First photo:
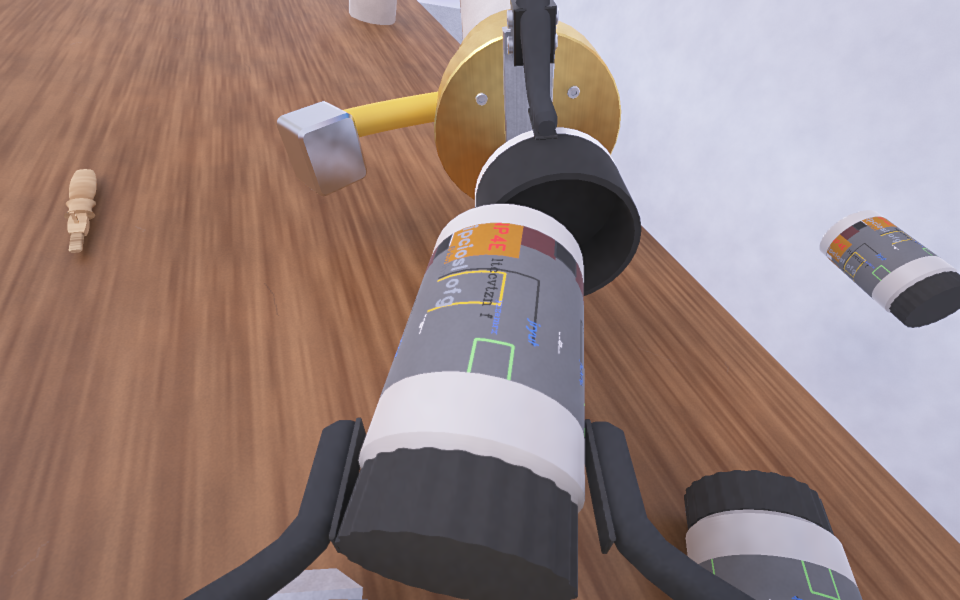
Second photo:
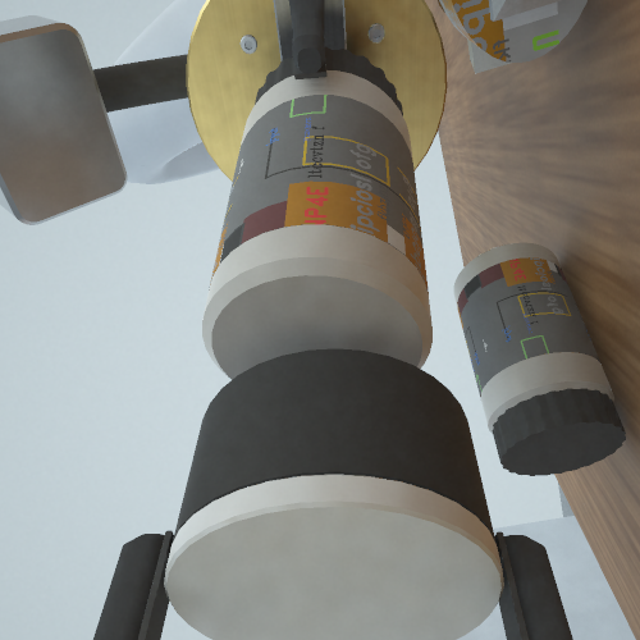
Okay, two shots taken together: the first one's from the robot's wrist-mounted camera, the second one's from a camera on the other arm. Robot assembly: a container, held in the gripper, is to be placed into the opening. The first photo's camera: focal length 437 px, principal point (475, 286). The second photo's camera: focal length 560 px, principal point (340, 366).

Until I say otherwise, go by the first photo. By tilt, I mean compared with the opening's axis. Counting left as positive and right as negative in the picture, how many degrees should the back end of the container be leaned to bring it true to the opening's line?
-10°
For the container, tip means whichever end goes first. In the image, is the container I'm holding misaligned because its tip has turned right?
Yes
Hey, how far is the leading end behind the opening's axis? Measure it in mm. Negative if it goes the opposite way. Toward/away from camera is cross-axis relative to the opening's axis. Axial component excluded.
-5.7
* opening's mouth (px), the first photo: (557, 246)
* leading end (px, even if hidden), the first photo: (507, 261)
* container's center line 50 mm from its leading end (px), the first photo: (480, 419)
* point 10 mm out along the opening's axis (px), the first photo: (562, 267)
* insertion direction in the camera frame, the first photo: [-0.01, -0.69, 0.72]
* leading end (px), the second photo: (317, 352)
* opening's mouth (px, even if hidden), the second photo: (335, 450)
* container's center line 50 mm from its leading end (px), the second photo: (325, 188)
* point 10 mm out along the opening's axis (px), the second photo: (335, 411)
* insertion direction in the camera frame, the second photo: [0.00, 0.67, -0.74]
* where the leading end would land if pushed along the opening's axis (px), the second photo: (315, 390)
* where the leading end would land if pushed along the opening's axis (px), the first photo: (505, 240)
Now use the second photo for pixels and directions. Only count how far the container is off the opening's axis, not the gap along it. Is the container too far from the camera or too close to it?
Too close to the camera, by 15.8 mm.
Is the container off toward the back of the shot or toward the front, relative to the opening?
Toward the front
